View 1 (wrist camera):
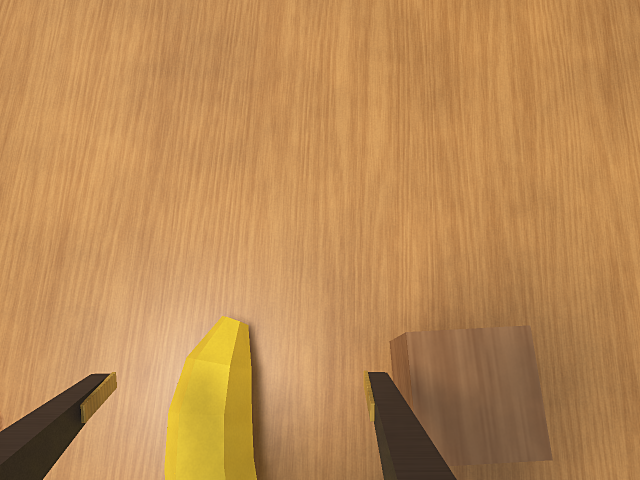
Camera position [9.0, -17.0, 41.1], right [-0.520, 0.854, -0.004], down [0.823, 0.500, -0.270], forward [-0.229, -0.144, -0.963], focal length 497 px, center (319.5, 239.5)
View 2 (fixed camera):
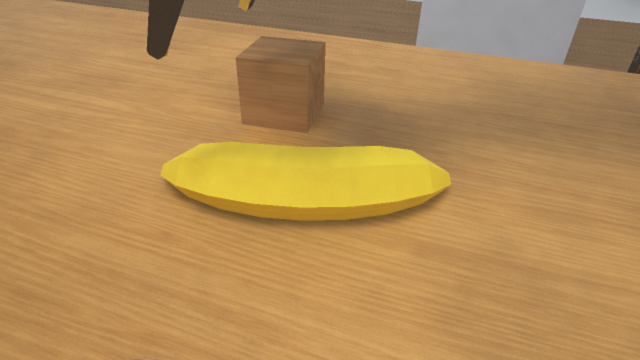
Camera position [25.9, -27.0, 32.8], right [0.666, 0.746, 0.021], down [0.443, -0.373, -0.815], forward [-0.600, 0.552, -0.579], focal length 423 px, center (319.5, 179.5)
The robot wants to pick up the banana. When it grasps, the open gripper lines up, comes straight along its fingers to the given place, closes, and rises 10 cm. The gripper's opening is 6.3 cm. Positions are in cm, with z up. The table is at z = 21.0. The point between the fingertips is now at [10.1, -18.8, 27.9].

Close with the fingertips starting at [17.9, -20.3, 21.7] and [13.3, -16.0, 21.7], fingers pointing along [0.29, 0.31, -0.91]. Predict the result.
It's held firmly, and lifts cleanly.
